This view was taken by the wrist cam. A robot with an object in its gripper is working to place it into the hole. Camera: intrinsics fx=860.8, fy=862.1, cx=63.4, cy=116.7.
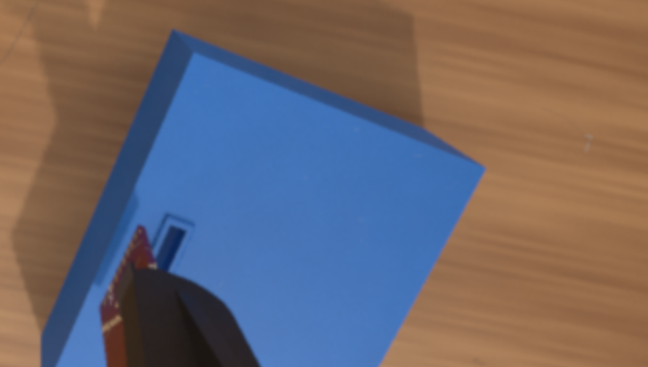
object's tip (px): (121, 267)
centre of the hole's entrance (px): (157, 274)
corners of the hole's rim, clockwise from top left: (170, 224), (187, 230), (145, 322), (128, 316)
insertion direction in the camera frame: [-0.02, -0.26, 0.97]
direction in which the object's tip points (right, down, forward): [-0.02, -0.26, 0.97]
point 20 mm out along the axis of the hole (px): (170, 318)
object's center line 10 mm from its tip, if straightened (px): (125, 288)
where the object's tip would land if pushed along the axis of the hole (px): (120, 262)
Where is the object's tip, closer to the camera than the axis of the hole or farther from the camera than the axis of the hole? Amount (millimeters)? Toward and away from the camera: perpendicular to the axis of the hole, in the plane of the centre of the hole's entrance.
closer, 5 mm
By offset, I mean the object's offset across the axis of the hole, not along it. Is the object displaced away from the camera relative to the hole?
No
